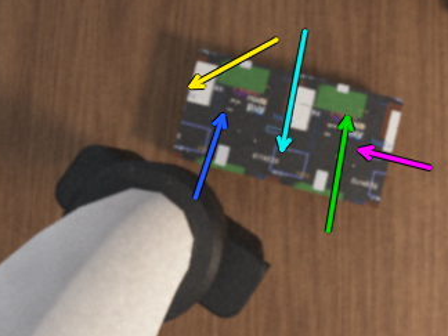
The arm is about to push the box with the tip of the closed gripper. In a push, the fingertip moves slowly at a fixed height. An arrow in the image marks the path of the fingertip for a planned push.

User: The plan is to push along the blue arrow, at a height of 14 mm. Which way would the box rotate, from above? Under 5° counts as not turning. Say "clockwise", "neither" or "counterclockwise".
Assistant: clockwise
